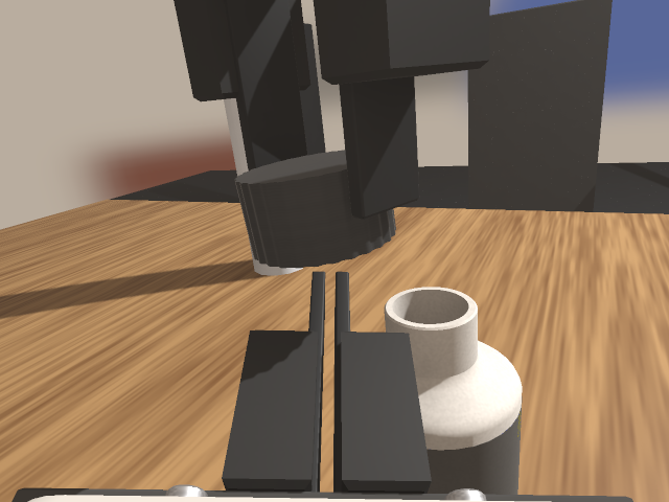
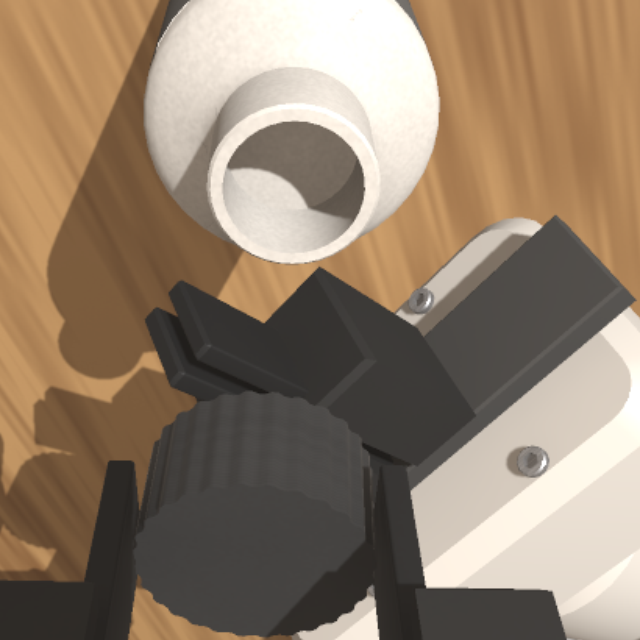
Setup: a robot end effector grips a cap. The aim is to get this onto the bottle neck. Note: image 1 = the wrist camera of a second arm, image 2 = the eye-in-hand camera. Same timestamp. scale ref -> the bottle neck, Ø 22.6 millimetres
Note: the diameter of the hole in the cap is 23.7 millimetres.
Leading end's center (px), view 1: x=324, y=239
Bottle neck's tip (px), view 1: x=429, y=305
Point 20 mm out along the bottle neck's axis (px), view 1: x=426, y=228
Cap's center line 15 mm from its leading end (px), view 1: x=310, y=164
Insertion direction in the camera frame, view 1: [0.11, 0.94, 0.34]
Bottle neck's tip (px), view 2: x=293, y=190
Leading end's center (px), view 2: x=260, y=474
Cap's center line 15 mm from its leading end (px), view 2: x=253, y=567
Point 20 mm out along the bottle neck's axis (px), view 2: x=296, y=270
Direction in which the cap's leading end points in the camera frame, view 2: [0.05, -0.68, 0.73]
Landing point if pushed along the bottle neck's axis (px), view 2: x=262, y=359
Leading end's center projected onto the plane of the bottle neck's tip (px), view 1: x=337, y=347
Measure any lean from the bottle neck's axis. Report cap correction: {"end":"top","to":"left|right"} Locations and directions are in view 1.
{"end":"top","to":"right"}
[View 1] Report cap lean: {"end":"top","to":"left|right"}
{"end":"top","to":"left"}
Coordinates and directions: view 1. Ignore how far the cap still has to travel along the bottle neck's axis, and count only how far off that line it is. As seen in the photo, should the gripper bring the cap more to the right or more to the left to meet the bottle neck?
It should bring it more to the right.
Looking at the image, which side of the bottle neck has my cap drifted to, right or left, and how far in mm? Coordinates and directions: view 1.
Left, 21.9 mm
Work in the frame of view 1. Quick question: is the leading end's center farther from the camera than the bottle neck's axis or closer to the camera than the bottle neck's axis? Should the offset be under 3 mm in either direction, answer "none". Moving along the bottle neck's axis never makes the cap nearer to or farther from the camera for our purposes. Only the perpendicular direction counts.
Closer
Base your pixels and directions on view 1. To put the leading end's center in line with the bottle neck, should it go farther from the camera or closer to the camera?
Farther
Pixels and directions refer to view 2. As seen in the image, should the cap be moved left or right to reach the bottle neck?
Right
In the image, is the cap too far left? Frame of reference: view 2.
Yes
